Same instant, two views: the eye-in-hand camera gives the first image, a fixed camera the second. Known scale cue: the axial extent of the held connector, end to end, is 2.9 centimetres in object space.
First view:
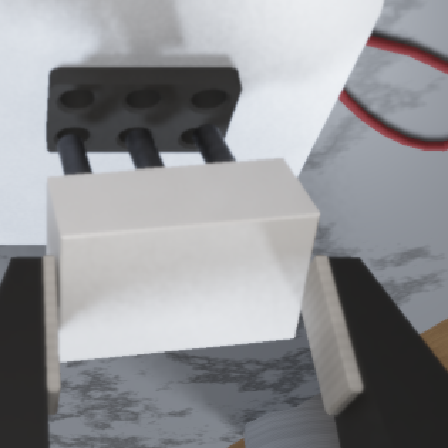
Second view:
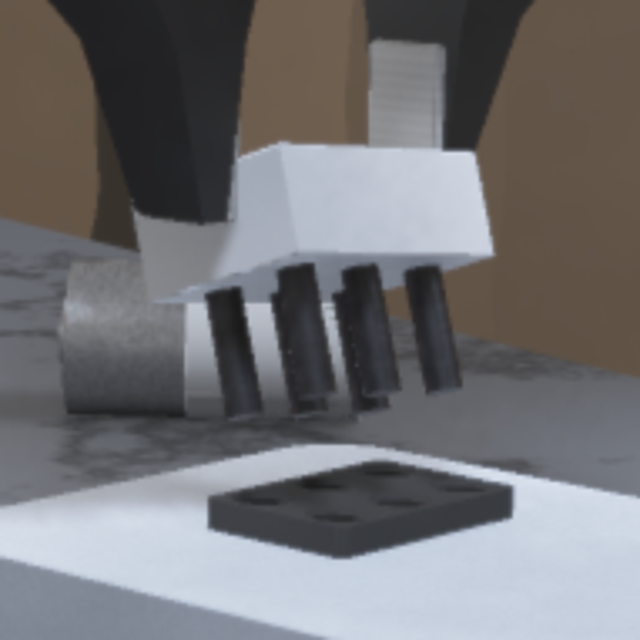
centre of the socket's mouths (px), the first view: (139, 120)
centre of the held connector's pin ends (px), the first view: (136, 167)
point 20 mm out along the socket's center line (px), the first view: (152, 217)
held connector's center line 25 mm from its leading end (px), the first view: (177, 270)
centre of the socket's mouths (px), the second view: (362, 491)
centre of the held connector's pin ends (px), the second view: (345, 404)
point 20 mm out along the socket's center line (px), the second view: (367, 332)
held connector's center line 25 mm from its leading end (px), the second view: (309, 207)
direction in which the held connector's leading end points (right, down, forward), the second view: [0.16, 0.98, -0.15]
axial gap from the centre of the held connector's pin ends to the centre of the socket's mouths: 11.1 mm
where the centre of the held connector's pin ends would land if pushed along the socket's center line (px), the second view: (343, 492)
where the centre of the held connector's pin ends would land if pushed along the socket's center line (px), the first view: (130, 116)
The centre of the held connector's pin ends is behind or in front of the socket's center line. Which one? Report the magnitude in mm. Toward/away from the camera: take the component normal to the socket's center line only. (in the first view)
in front, 1.8 mm
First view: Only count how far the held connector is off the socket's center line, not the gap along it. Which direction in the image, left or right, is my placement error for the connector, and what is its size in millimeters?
Left, 1.6 mm
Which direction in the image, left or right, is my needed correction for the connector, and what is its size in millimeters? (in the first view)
Right, 1.6 mm
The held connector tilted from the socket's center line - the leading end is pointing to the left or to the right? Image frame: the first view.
left
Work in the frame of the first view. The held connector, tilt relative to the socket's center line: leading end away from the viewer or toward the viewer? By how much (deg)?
away, 19°
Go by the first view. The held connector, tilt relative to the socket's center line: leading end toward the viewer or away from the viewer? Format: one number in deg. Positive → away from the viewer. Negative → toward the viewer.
19
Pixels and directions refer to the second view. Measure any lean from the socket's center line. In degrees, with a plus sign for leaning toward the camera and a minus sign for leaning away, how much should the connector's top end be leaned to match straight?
+18°
